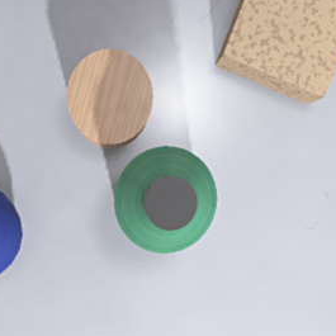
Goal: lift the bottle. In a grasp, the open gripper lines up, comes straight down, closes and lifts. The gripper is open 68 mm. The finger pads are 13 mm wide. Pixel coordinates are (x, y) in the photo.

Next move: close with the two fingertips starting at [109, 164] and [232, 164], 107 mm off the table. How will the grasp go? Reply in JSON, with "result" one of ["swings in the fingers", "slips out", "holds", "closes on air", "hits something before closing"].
{"result": "slips out"}
